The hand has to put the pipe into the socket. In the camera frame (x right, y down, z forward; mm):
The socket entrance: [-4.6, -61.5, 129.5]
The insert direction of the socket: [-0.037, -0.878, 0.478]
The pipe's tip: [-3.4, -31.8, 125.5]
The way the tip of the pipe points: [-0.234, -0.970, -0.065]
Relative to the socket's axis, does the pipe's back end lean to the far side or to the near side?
Far side
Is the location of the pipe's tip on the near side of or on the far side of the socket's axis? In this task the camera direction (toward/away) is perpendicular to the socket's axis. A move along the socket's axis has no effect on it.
Far side
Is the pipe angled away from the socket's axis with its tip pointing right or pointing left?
Left
